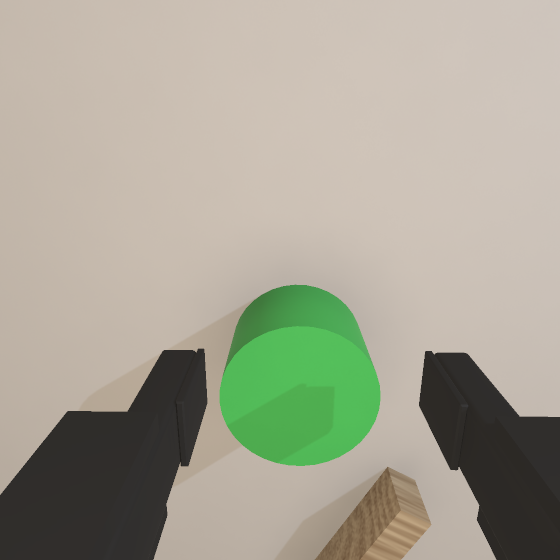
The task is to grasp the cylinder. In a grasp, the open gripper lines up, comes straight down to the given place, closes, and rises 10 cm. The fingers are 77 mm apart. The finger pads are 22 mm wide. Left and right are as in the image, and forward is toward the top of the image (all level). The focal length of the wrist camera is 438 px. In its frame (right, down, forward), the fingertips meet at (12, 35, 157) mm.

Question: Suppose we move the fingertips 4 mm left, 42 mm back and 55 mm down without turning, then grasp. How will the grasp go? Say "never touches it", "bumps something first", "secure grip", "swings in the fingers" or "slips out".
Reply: secure grip

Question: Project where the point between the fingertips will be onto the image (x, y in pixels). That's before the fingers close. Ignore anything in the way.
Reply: (297, 393)

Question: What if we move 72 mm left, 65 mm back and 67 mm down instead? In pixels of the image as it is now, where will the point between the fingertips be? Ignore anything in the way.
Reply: (172, 416)
